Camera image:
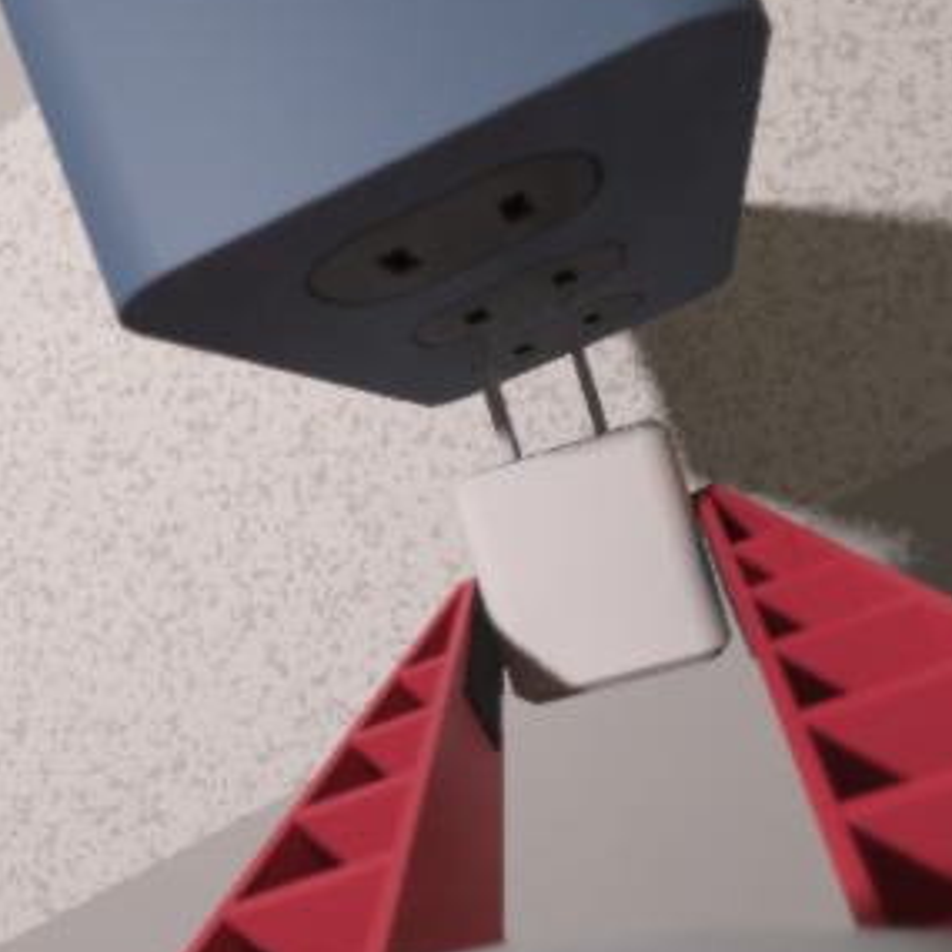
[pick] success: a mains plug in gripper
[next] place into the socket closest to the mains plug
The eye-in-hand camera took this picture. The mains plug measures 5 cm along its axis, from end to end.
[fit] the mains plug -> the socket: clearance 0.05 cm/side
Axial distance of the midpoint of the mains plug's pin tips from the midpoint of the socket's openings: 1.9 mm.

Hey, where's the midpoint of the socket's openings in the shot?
(520, 298)
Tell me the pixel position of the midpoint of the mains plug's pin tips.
(518, 318)
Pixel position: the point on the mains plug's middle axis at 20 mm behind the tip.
(562, 459)
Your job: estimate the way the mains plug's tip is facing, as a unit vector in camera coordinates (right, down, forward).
[-0.30, -0.95, -0.04]
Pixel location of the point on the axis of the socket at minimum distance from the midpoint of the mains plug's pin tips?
(525, 311)
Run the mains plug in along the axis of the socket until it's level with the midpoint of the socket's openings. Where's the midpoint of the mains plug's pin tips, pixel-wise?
(513, 306)
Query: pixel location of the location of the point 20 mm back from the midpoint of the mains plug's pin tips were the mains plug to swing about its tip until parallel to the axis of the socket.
(573, 455)
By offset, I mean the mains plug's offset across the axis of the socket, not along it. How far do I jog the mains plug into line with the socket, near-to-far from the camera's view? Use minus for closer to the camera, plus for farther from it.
-3.0 mm
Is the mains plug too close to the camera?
No.
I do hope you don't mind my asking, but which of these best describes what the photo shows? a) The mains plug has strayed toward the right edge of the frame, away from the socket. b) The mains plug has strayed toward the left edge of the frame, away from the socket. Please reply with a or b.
b
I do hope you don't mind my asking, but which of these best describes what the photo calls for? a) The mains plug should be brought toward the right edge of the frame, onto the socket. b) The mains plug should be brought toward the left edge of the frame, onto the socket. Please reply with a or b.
a
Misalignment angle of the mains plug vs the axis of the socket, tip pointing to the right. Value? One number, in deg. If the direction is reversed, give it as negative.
+5
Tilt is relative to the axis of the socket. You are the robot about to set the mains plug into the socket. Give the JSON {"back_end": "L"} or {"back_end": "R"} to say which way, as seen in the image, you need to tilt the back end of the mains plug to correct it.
{"back_end": "R"}
